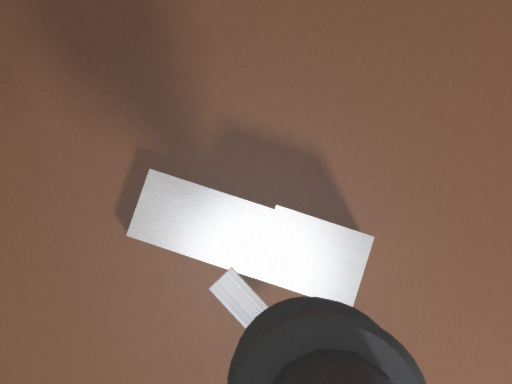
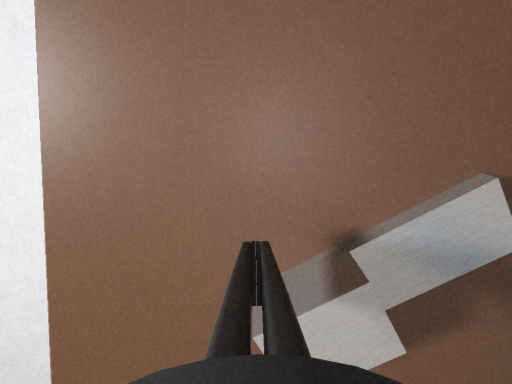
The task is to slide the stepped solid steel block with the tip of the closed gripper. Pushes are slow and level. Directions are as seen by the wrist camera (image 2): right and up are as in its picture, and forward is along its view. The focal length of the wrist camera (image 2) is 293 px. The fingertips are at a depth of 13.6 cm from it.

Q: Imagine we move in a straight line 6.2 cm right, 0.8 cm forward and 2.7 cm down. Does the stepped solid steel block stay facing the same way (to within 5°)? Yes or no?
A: No

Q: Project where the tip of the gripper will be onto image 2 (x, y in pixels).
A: (381, 306)

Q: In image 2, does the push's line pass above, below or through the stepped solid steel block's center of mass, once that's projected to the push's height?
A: Above it
